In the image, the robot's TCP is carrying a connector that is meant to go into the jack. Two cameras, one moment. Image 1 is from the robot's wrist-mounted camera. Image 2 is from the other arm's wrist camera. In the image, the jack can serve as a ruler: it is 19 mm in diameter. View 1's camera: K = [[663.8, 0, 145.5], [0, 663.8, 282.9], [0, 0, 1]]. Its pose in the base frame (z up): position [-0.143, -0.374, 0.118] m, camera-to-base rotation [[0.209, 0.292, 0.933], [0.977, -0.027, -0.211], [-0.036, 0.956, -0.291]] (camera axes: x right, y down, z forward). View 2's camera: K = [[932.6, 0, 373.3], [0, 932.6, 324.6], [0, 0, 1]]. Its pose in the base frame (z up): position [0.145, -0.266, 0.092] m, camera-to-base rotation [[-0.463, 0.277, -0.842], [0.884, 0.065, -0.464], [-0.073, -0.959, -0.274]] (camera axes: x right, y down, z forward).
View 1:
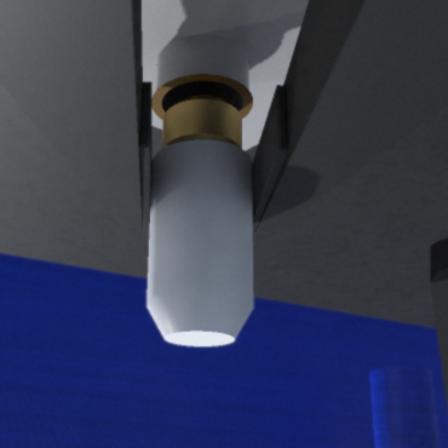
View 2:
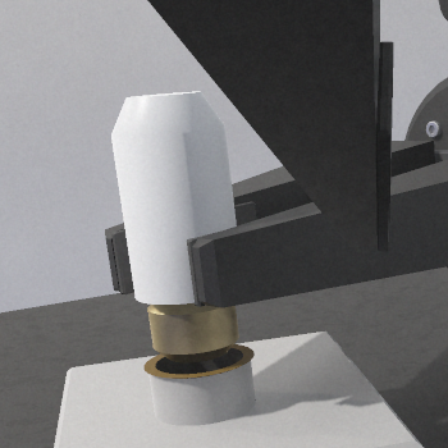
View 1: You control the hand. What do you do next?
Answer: It's lined up and straight, so guide it straight in.
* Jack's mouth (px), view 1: (202, 104)
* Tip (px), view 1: (202, 110)
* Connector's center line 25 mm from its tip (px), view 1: (201, 209)
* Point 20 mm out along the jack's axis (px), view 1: (201, 181)
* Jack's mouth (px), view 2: (199, 359)
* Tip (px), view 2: (198, 353)
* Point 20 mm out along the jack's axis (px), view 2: (187, 270)
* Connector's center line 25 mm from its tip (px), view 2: (183, 239)
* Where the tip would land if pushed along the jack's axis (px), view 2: (199, 360)
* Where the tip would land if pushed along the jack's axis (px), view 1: (202, 104)
